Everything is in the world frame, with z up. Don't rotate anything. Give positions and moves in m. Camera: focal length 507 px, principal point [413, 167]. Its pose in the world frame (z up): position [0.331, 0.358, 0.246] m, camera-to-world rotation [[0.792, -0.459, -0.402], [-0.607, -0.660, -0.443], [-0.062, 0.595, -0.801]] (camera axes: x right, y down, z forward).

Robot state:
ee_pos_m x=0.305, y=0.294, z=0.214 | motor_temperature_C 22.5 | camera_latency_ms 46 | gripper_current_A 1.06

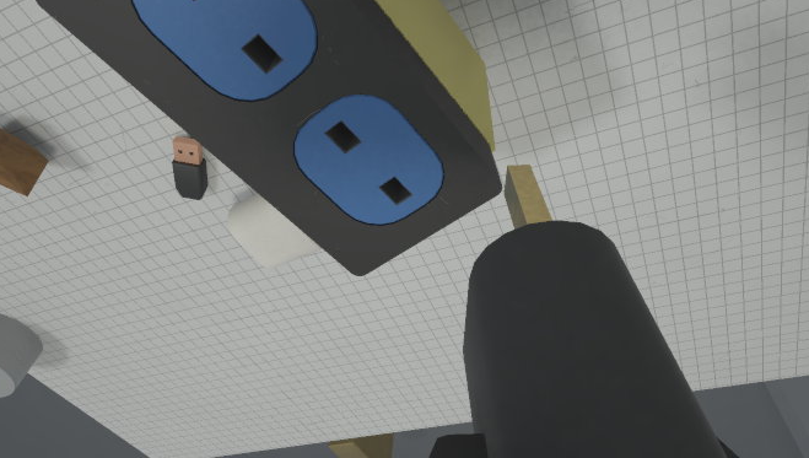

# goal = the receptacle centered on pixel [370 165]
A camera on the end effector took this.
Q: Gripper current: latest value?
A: 1.06 A

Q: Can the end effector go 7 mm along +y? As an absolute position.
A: x=0.305, y=0.301, z=0.214

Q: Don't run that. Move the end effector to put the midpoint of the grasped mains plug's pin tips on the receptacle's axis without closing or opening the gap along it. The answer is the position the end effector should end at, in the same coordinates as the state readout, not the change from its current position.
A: x=0.275, y=0.302, z=0.218
